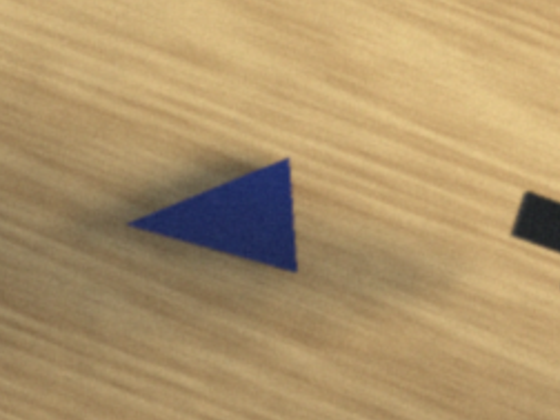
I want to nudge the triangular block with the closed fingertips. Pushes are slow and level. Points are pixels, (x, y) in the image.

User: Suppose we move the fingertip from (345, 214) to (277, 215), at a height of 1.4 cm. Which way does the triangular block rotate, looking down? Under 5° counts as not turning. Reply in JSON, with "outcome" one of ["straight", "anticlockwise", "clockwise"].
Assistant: {"outcome": "straight"}
